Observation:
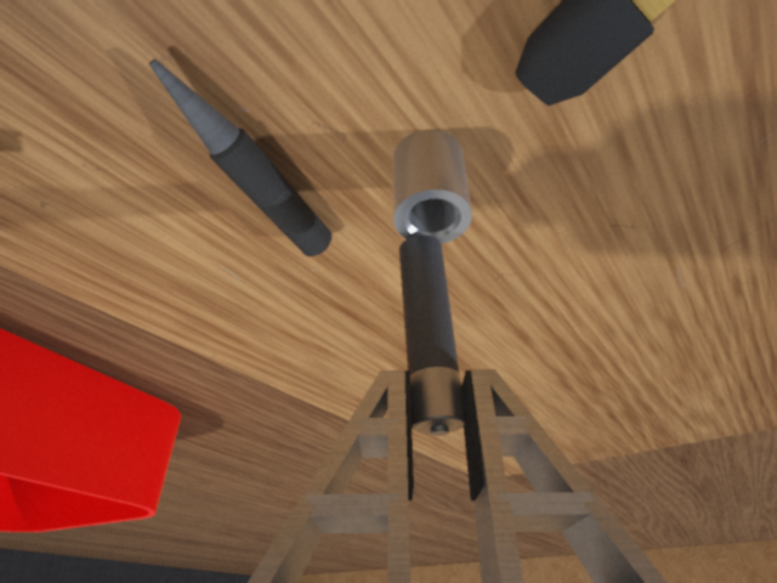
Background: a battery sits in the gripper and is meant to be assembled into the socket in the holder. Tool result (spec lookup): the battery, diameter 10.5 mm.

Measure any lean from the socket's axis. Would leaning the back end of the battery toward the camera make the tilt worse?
No
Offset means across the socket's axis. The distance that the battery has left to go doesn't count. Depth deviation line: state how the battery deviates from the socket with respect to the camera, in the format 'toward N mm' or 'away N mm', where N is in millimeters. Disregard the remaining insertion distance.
away 9.0 mm
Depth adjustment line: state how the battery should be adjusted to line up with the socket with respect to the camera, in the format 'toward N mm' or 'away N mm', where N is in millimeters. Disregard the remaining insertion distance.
toward 9.0 mm
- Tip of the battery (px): [420, 247]
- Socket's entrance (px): [432, 219]
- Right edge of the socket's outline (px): [456, 217]
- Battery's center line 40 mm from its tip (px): [437, 406]
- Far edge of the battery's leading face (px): [421, 260]
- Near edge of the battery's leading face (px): [419, 234]
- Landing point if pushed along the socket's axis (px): [420, 246]
